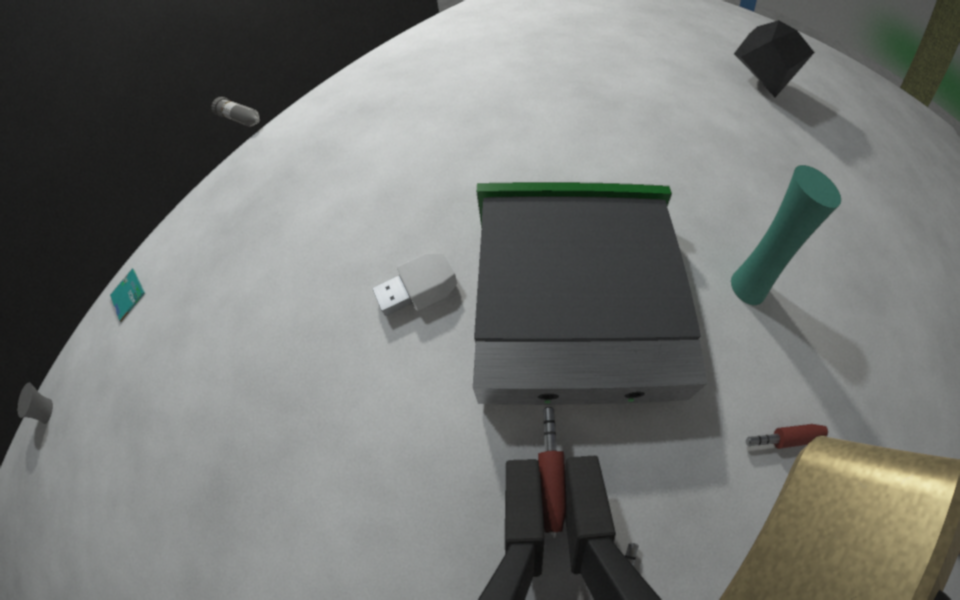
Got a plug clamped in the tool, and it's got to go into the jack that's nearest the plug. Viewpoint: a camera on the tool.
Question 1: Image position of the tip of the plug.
(548, 407)
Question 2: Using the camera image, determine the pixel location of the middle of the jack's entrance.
(548, 396)
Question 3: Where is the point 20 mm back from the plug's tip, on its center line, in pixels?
(551, 472)
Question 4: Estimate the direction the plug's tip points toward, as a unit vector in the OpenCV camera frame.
[0.00, -0.86, 0.51]
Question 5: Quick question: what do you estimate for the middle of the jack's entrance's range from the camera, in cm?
12.7 cm
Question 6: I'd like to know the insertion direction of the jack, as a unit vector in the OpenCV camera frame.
[0.05, -0.86, 0.51]
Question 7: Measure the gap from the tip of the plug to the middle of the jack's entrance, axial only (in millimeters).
3.8
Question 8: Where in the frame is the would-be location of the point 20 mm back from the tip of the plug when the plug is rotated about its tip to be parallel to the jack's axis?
(548, 472)
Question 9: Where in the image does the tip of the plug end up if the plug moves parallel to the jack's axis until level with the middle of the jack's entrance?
(548, 396)
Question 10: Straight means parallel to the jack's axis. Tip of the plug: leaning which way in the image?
Left
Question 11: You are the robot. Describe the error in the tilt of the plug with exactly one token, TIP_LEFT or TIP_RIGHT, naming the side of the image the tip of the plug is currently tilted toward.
TIP_LEFT
